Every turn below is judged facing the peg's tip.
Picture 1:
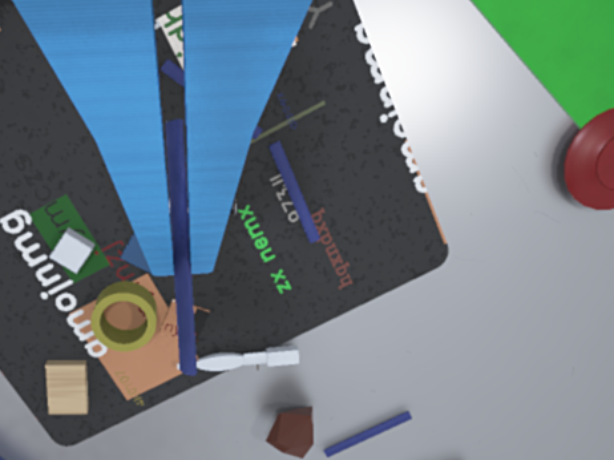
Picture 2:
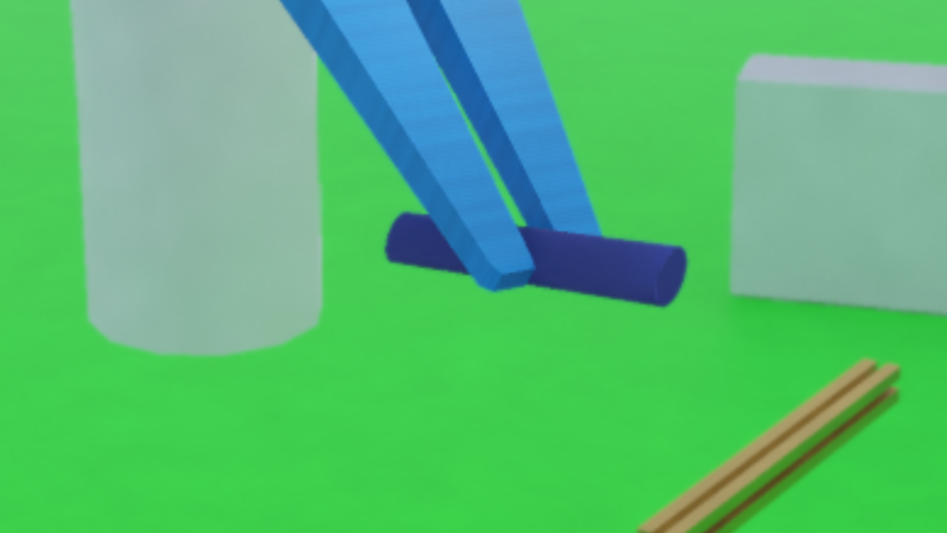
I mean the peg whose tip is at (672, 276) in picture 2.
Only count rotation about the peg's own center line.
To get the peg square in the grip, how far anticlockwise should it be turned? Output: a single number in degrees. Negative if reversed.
29

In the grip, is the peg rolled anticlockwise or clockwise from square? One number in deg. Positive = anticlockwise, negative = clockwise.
-29

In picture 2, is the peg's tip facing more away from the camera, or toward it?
toward
